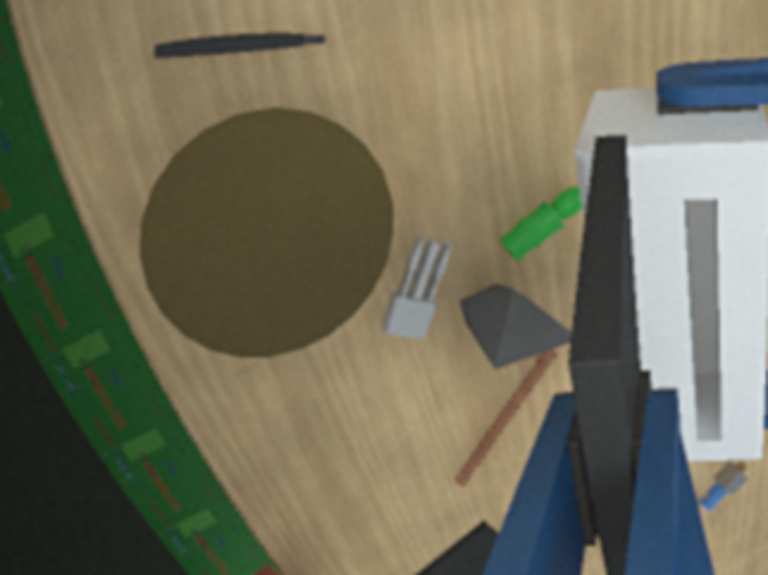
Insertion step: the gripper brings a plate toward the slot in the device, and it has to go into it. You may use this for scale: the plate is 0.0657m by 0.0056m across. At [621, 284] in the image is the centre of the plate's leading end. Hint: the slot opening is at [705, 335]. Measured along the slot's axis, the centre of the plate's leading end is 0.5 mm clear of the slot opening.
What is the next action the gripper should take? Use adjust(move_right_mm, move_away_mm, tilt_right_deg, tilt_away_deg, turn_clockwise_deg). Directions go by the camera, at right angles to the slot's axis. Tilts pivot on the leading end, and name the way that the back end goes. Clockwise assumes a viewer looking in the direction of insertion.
adjust(18.0, 13.0, -3, 1, -2)
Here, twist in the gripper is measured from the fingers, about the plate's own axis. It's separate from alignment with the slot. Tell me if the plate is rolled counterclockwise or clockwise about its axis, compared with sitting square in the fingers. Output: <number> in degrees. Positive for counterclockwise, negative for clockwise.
-2
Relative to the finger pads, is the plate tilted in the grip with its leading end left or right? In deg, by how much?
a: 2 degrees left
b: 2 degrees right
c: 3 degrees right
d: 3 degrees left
d
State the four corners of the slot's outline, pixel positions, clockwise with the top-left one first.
[683, 199], [717, 198], [722, 440], [696, 441]
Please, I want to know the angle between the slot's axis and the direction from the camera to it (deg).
38 degrees
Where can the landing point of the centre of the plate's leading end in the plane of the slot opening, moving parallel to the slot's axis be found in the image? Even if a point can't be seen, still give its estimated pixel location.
[622, 282]
